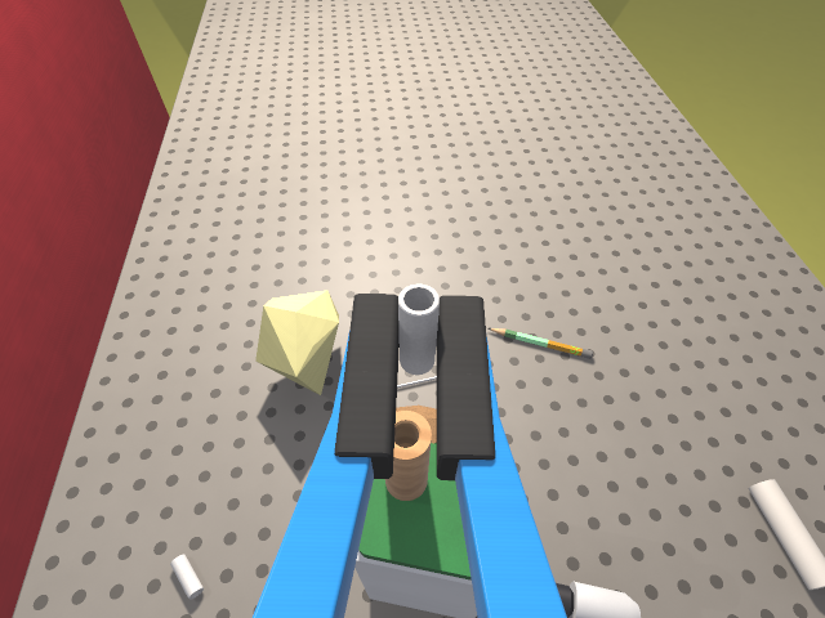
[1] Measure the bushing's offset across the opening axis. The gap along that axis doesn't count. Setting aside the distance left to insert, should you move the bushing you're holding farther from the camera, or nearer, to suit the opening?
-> Farther
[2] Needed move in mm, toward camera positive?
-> -5.3 mm
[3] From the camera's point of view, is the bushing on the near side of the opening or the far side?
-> The near side.
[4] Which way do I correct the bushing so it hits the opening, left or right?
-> left
